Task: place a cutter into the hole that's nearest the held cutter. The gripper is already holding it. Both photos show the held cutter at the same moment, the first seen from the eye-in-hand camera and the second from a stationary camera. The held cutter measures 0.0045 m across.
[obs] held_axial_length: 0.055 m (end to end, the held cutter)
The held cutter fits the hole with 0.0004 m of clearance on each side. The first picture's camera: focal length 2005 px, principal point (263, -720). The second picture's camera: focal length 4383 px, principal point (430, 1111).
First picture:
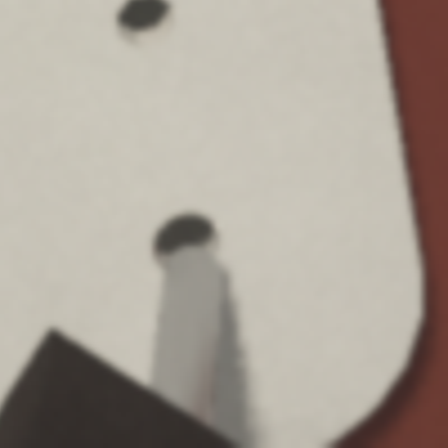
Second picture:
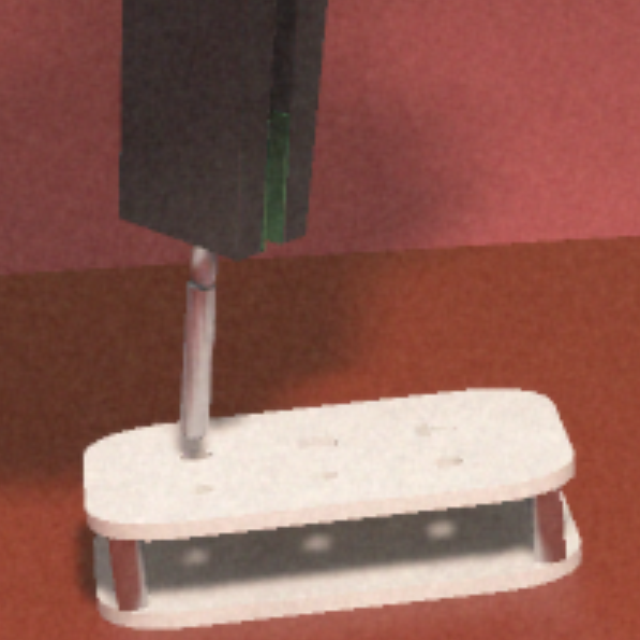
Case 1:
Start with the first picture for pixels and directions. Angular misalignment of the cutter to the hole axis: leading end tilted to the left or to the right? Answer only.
Right

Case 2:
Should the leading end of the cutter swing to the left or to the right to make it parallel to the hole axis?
Left

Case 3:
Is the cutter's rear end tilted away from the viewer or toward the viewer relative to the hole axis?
Toward

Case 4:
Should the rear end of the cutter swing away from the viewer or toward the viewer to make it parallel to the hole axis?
Away

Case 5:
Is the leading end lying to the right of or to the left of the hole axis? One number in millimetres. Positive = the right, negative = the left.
0

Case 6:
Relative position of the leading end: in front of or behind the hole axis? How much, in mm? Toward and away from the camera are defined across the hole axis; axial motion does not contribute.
0 mm
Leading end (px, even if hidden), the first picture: (192, 273)
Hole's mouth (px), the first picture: (186, 246)
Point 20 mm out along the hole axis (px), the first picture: (225, 419)
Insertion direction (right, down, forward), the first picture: [-0.17, -0.11, 0.98]
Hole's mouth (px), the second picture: (196, 455)
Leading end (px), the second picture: (193, 434)
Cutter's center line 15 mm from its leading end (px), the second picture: (198, 342)
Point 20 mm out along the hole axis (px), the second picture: (181, 329)
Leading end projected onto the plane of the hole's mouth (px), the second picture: (196, 455)
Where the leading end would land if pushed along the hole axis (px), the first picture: (187, 246)
